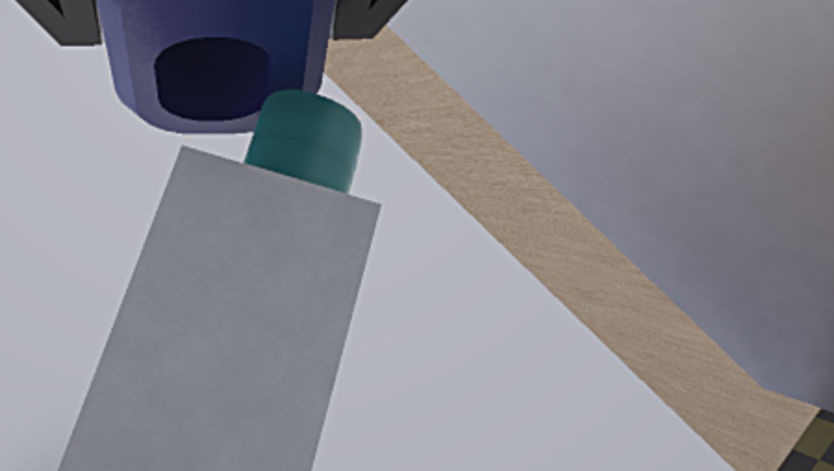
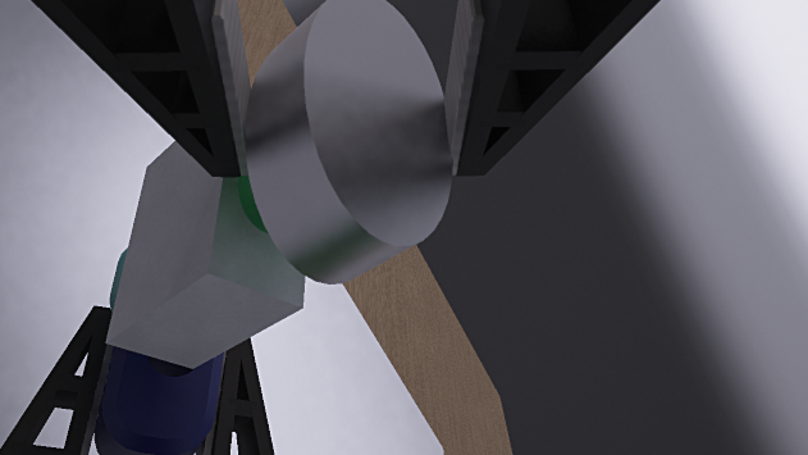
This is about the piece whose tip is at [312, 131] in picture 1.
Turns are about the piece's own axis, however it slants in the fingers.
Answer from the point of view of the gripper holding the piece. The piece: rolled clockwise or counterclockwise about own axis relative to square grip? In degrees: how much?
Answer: 2° clockwise

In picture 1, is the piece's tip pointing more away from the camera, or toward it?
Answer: away

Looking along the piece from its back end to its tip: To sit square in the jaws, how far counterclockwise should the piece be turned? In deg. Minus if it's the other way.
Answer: 2
